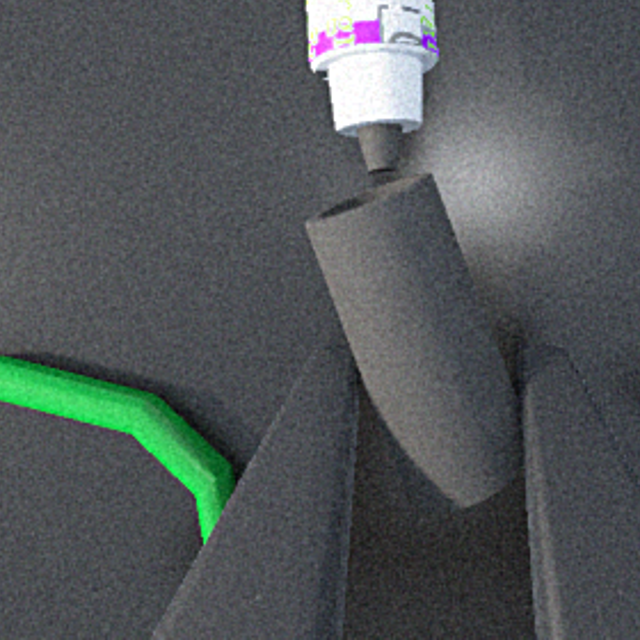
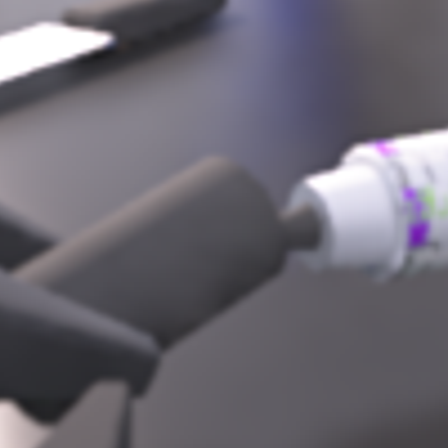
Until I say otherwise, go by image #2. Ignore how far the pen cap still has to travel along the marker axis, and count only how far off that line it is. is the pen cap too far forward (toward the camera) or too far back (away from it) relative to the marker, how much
too far back, 1.0 mm
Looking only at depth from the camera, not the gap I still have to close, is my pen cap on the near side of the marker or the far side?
It's on the far side.
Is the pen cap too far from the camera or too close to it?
Too far from the camera, by 1.0 mm.
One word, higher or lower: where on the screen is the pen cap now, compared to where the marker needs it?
higher
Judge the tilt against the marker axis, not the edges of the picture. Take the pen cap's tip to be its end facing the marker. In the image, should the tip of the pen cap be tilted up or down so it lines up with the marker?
down
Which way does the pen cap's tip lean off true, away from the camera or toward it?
Away
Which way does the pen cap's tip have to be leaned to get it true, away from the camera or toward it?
Toward
